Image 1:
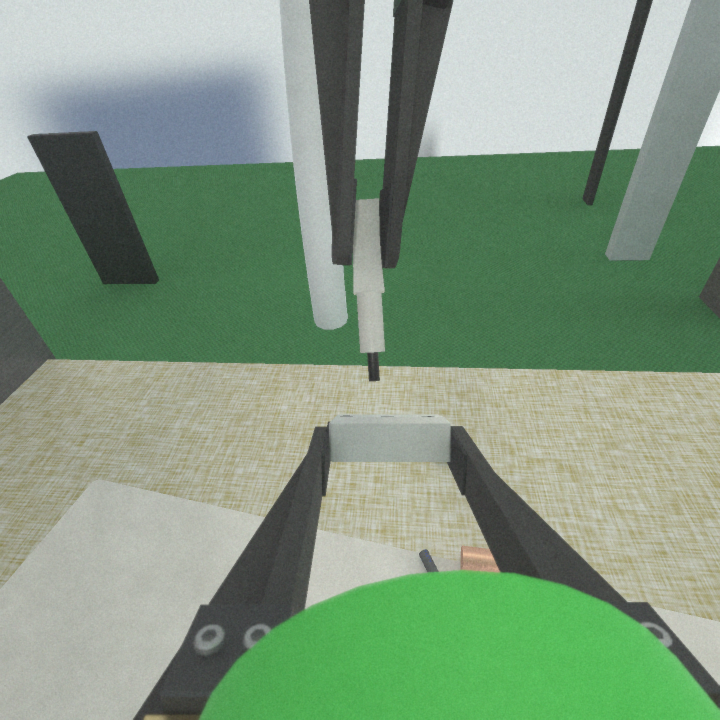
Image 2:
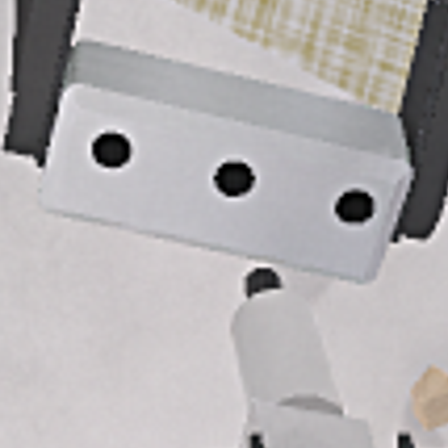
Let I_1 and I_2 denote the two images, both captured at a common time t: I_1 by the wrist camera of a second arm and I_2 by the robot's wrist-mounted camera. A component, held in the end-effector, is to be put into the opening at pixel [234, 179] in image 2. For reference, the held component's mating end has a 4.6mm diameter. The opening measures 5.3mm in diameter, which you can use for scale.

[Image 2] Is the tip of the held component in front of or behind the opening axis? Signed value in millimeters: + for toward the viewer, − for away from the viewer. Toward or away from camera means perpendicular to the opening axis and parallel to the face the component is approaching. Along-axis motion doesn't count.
-7

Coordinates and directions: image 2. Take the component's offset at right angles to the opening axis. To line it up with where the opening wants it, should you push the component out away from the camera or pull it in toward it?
Pull in
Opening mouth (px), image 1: (387, 416)
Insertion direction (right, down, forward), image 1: [0.00, 1.00, -0.06]
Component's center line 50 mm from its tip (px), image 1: (366, 259)
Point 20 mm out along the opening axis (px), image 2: (236, 257)
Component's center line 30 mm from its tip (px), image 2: (294, 406)

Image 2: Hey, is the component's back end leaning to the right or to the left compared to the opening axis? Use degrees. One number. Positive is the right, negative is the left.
5
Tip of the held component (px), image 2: (262, 283)

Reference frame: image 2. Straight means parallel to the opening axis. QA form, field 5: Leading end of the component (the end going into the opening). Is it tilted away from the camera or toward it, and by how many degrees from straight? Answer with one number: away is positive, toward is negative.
4°
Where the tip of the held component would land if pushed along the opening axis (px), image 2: (259, 227)
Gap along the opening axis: 14 mm
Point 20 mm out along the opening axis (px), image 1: (387, 366)
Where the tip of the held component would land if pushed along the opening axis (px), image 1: (374, 415)
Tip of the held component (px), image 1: (374, 380)
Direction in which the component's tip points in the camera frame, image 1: [0.06, 1.00, 0.04]

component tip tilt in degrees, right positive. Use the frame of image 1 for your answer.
3

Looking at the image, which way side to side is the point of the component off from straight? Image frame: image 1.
Right
